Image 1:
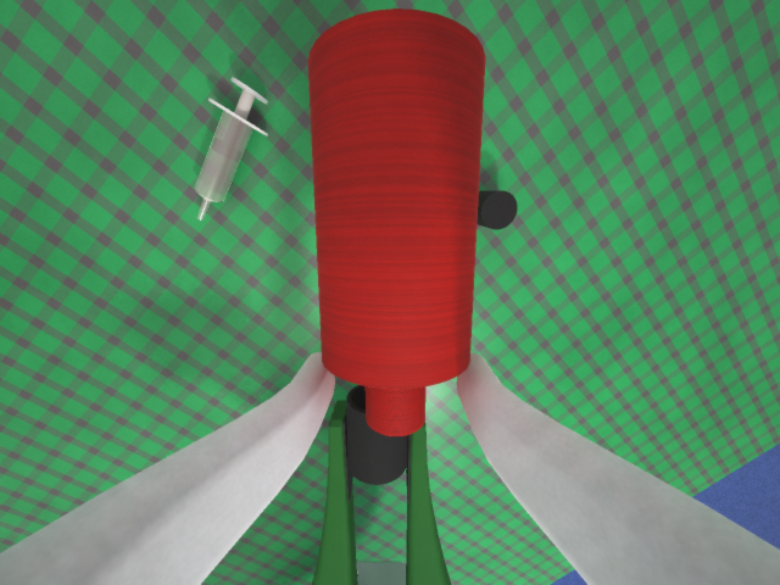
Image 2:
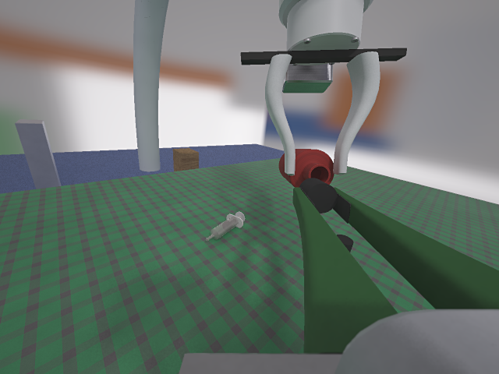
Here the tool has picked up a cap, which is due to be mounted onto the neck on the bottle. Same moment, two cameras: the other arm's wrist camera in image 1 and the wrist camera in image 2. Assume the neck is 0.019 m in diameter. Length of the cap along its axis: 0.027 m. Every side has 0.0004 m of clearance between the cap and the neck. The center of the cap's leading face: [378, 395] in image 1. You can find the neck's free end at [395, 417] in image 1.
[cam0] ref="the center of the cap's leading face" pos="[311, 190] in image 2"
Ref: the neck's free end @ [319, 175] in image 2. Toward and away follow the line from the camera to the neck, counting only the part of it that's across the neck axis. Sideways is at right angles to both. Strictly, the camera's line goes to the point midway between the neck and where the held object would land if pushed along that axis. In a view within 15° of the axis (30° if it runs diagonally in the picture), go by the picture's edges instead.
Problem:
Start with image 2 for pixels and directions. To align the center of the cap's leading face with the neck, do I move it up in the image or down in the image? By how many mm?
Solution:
up, 14.9 mm

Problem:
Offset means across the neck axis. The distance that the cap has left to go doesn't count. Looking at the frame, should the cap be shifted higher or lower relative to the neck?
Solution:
Higher
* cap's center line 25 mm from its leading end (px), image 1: [377, 455]
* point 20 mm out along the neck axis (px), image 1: [395, 471]
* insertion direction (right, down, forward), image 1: [0.00, -0.98, -0.18]
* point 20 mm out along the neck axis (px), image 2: [328, 178]
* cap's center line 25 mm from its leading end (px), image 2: [321, 198]
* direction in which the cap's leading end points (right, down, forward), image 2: [0.03, -0.20, 0.98]
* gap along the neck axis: 0.4 mm
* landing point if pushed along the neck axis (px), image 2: [311, 190]
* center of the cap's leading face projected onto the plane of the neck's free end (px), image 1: [378, 394]

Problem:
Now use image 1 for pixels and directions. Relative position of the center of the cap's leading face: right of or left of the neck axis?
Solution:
left
